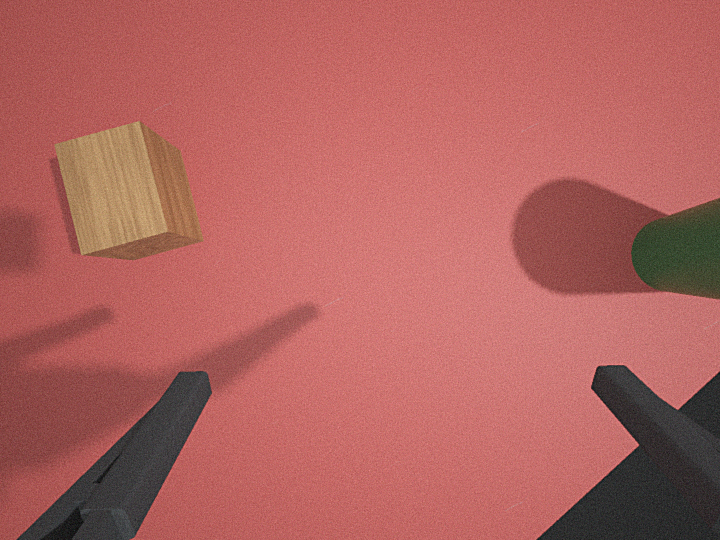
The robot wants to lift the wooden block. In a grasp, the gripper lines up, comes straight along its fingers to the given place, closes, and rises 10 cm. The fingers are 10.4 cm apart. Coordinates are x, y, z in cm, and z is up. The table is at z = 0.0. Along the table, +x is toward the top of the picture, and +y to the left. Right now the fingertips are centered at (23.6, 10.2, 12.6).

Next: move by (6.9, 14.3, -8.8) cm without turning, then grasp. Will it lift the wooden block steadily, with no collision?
Yes.

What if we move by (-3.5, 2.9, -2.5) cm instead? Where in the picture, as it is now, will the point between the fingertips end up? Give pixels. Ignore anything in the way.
(307, 464)

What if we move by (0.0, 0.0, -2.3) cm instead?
(393, 361)

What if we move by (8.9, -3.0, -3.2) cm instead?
(472, 112)
